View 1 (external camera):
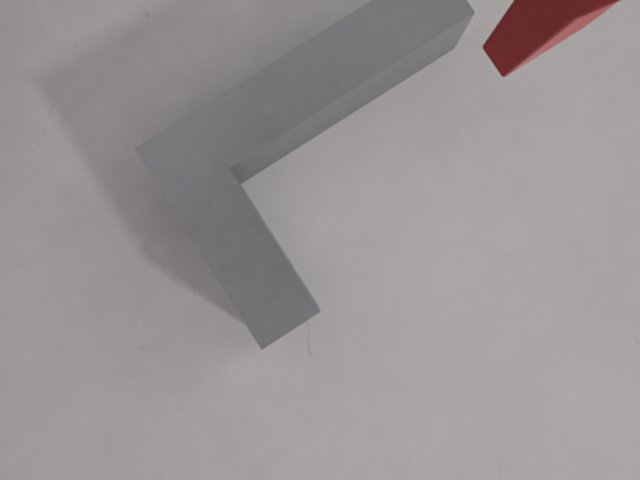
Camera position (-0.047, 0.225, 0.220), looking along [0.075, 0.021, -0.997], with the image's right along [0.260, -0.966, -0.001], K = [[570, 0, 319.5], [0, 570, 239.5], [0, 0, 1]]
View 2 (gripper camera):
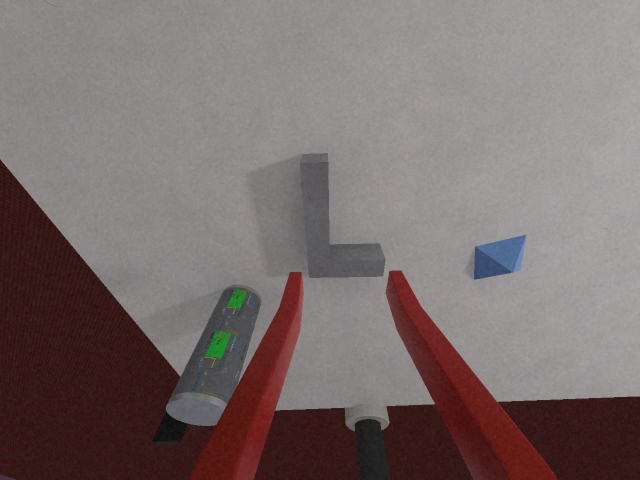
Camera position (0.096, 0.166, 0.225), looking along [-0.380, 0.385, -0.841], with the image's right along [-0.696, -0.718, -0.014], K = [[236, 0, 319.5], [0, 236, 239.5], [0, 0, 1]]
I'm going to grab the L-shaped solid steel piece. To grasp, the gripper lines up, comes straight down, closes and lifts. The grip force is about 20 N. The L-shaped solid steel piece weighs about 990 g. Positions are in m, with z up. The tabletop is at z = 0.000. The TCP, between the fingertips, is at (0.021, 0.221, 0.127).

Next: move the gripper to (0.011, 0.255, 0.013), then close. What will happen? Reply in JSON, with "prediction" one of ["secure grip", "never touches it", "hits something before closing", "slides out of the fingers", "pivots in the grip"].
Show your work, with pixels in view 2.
Open fingertips: (295, 229) and (340, 229)
Their height above the table: 0.013 m
Way in: clear.
The fingers overlap it by 0.018 m from their tips.
Width at the pads: 0.022 m
Once gripped, the pads press on it head-on.
Weight: about 990 g
Center of mass: (330, 234), 0.013 m horizontally from the middle of where it's gripped
The pads can hold that.
Answer: {"prediction": "secure grip"}
